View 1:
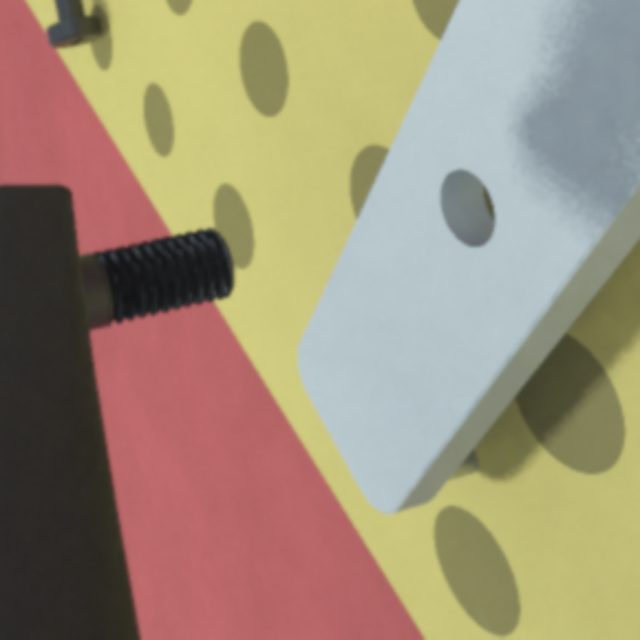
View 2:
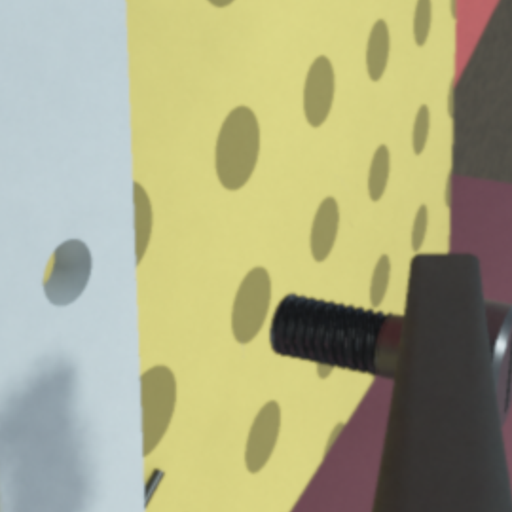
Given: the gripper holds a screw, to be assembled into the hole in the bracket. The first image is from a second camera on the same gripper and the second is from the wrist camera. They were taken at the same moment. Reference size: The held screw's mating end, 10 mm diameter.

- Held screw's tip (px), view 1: (219, 262)
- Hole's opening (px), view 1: (466, 208)
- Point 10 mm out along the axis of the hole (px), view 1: (408, 221)
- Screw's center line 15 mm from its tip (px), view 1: (114, 285)
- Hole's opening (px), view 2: (68, 272)
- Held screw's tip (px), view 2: (283, 323)
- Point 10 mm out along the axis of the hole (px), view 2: (119, 283)
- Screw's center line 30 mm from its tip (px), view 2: (469, 362)
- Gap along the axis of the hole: 40.1 mm
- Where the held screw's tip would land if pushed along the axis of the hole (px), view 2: (67, 276)
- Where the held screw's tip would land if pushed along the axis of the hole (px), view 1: (469, 207)
